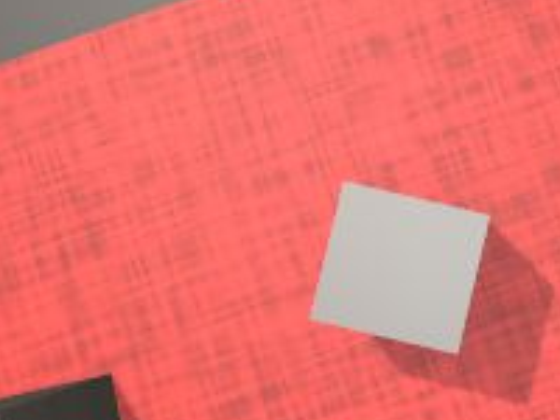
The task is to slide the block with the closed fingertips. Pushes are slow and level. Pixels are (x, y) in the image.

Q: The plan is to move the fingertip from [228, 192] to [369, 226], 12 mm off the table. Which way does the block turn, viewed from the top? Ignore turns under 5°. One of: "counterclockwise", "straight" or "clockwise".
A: clockwise
